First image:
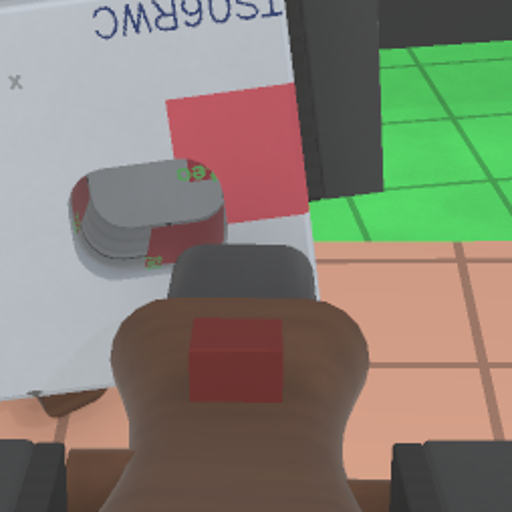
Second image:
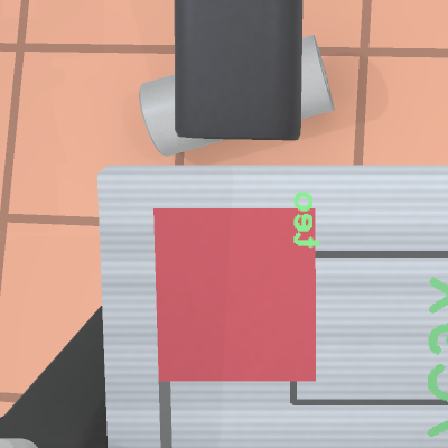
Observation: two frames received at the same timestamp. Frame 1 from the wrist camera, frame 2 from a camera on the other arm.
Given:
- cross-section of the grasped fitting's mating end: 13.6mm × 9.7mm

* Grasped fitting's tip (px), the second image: (239, 138)
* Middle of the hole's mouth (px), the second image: (308, 165)
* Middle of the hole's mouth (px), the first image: (148, 220)
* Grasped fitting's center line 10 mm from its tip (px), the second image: (239, 48)
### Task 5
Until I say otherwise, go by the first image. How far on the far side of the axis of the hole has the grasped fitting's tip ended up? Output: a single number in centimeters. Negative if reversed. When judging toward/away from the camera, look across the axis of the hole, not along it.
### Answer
0.5
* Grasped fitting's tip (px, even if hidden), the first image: (242, 290)
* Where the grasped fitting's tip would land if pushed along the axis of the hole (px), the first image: (242, 281)
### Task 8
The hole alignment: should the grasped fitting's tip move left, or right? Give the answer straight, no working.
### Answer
Left
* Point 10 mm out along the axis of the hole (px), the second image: (308, 68)
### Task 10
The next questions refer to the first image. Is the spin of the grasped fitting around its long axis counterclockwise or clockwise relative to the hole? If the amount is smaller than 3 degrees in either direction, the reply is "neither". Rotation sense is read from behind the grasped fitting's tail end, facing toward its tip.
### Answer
Clockwise
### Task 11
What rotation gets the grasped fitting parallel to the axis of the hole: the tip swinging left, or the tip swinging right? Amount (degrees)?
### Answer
1 degree left
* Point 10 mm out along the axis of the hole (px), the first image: (142, 250)
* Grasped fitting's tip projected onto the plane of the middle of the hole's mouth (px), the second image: (239, 165)
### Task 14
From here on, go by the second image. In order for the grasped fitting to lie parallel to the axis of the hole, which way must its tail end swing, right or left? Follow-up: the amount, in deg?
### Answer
1 degree left
